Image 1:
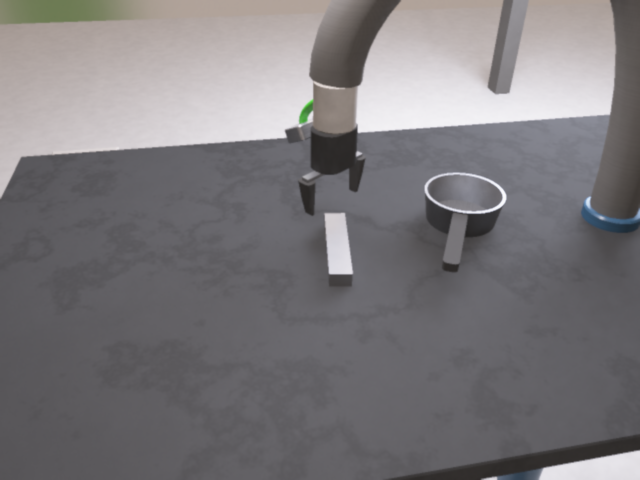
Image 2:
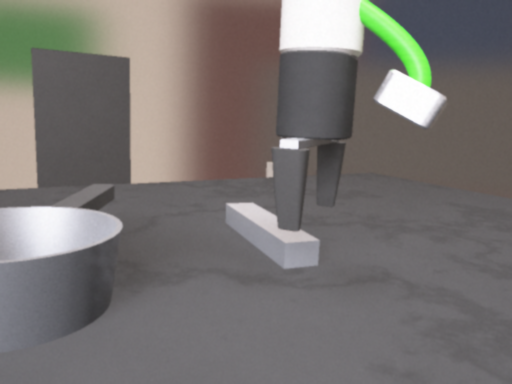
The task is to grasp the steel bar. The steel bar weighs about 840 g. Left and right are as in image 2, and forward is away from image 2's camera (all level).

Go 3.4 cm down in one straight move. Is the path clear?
Yes.
